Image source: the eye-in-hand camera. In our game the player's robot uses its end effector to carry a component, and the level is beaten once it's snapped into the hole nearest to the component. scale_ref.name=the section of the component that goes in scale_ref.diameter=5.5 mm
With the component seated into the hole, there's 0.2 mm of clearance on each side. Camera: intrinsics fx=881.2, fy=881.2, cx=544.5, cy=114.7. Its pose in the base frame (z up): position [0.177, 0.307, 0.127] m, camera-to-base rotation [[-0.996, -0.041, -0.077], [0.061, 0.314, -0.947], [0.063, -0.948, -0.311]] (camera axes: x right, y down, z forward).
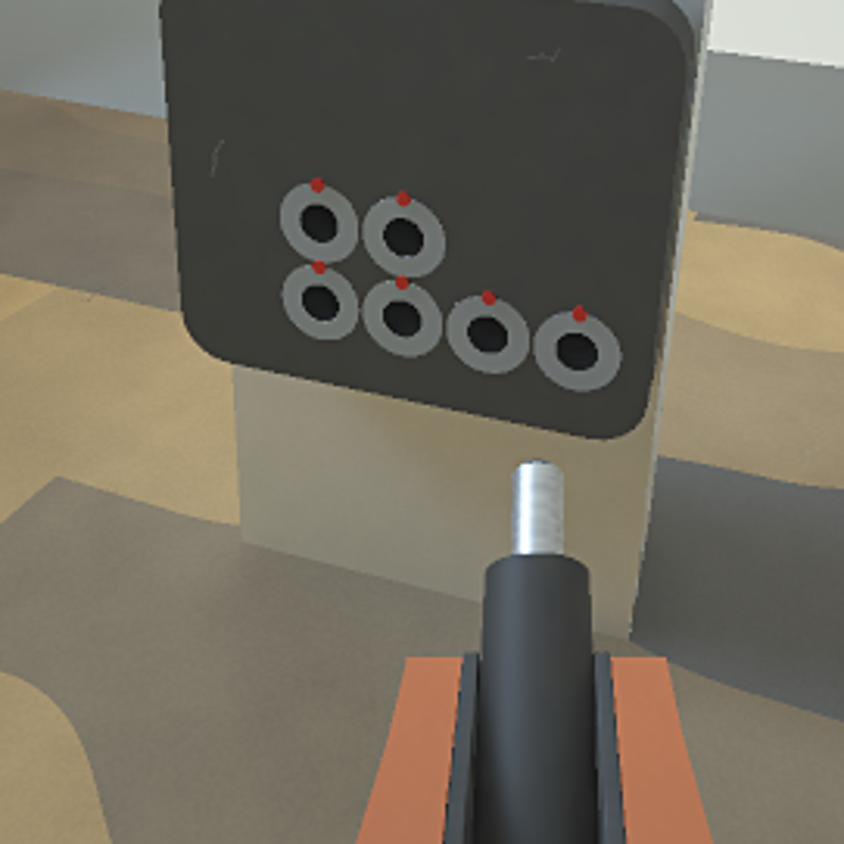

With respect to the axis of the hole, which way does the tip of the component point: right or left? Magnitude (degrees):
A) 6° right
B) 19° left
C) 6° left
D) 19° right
B
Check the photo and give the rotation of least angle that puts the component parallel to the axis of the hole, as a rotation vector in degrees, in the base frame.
[22, -7, -14]
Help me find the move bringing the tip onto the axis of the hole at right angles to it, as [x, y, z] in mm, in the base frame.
[0.5, -0.2, -0.2]
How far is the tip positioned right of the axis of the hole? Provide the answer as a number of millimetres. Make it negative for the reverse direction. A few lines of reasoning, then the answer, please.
Tip at (538, 468), hole at (576, 351)
Gap along the axis ≈ 23.5 mm
Pushed straight in, it lands at (580, 351)
Its miss has a component of 3.6 px right
Scale that way ≈ 7.59 px/mm
Offset = 3.6 / 7.59 = 0.5 mm
So: 0.5
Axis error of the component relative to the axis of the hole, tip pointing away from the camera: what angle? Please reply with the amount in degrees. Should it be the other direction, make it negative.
-20
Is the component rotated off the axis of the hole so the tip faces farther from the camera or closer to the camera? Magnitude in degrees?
closer, 20°
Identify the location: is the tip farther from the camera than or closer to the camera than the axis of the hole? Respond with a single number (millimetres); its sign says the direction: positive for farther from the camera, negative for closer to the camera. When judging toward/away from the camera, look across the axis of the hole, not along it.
-0.3
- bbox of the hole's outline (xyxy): [555, 332, 598, 371]
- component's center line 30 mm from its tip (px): (535, 817)
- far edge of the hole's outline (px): (570, 369)
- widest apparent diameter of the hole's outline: 44 px
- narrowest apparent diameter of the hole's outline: 37 px
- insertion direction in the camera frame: [0.23, -0.29, 0.93]
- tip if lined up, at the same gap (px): (533, 468)
